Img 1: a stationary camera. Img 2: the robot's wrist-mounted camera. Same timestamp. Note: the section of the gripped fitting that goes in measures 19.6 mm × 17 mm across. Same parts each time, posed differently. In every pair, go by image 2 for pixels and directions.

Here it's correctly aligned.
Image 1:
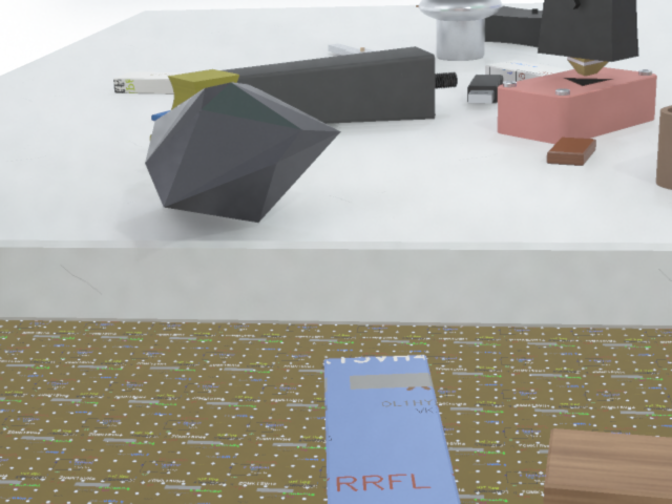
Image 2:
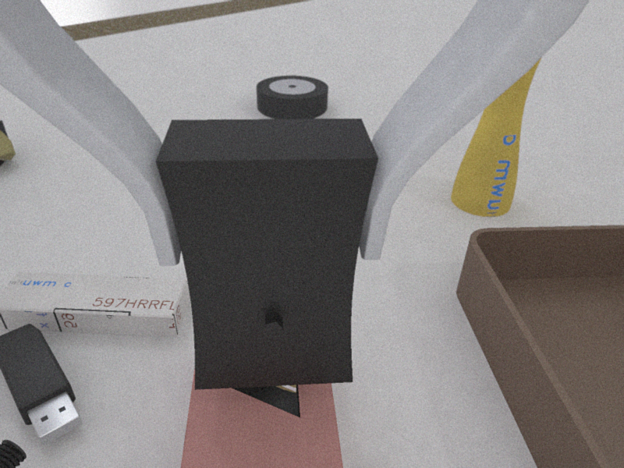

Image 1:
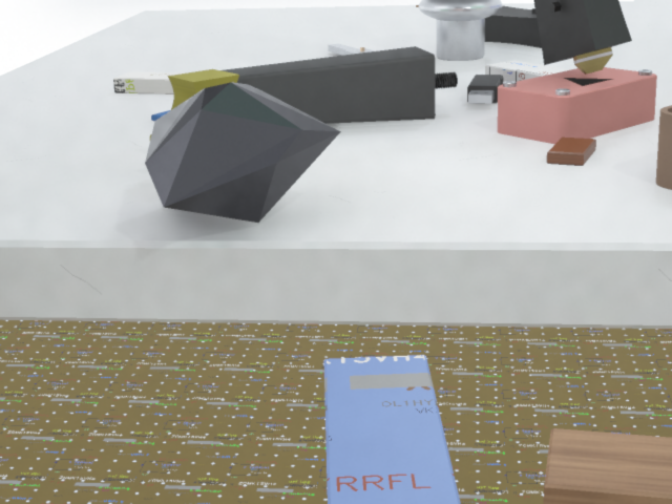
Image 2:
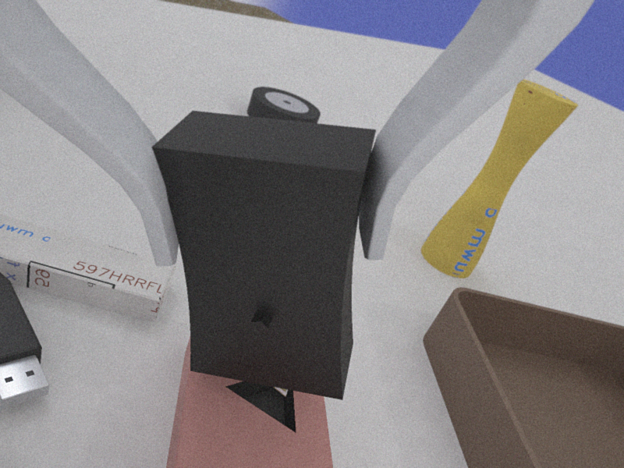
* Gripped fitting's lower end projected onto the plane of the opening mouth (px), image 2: (271, 385)
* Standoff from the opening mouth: 3 mm

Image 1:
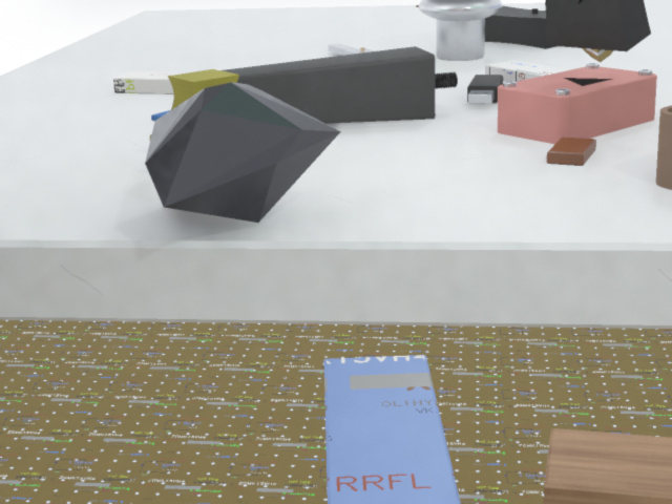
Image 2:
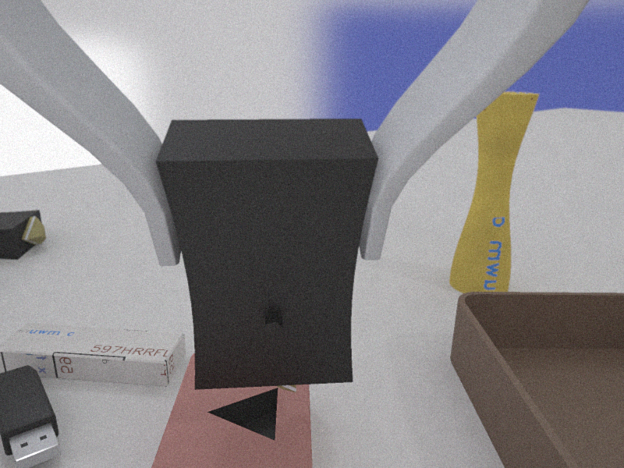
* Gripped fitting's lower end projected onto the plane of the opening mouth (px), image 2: (274, 408)
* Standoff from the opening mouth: 11 mm
